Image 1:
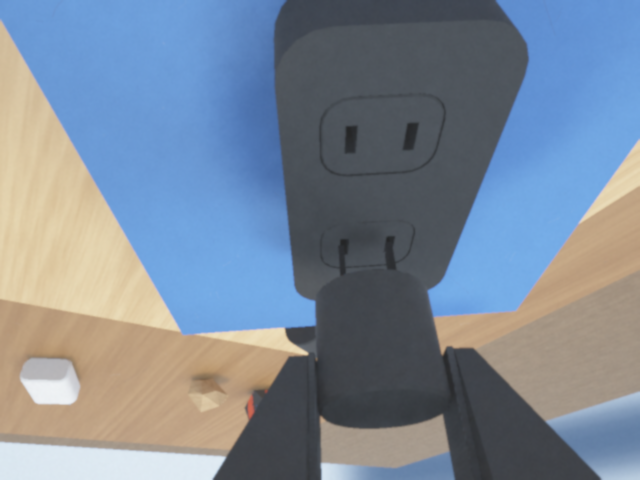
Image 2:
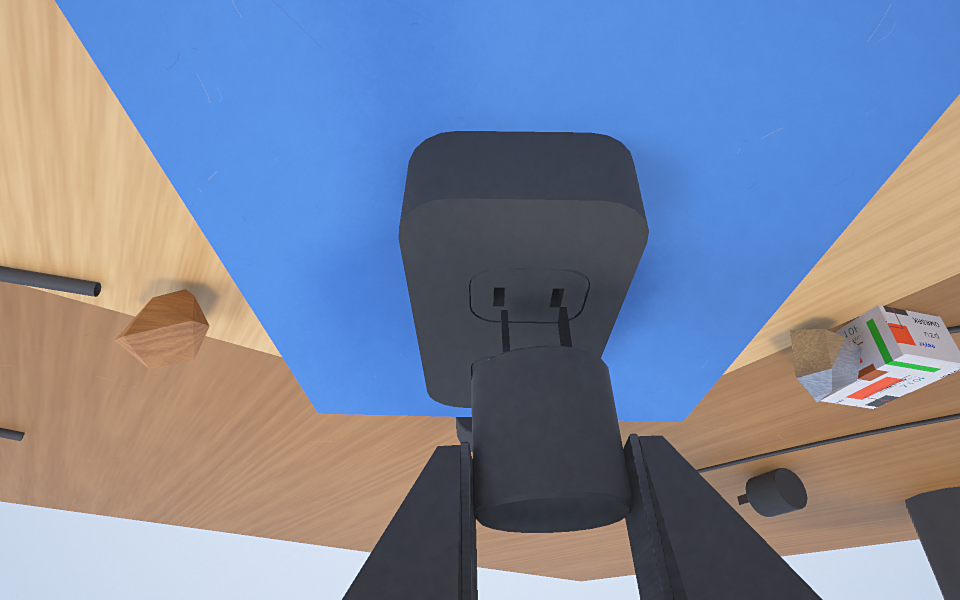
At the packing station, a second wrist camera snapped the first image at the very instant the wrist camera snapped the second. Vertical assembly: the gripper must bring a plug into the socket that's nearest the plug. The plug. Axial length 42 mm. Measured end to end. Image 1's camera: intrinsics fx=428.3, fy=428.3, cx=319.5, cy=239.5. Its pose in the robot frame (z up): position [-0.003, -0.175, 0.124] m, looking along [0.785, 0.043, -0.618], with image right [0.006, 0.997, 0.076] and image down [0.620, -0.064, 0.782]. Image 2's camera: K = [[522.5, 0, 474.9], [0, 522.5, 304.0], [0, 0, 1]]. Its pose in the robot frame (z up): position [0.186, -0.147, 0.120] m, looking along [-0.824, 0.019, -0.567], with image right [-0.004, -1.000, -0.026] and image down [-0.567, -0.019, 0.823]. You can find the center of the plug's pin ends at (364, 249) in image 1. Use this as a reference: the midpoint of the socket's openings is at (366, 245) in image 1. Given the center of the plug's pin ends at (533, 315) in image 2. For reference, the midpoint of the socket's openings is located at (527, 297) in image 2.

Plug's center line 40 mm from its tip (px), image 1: (382, 400)
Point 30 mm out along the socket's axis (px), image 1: (385, 346)
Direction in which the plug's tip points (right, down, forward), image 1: [-0.03, -0.78, 0.62]
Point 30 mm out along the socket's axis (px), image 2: (532, 427)
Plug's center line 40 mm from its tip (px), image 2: (551, 503)
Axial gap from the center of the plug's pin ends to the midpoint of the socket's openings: 0.003 m
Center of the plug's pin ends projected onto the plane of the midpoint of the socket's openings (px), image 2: (532, 303)
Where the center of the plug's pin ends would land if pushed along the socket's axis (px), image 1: (363, 240)
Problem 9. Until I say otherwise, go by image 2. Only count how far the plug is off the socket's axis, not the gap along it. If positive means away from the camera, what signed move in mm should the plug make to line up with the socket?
-2 mm
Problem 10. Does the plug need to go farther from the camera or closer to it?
Closer to the camera, by 2 mm.
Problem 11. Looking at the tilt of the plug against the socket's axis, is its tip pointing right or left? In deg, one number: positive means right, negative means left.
-2
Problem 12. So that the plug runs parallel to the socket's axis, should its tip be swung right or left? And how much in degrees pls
Right, 2 degrees
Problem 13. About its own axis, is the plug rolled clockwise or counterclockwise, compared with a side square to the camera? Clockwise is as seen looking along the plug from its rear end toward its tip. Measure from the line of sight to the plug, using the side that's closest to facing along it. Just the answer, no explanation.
Clockwise
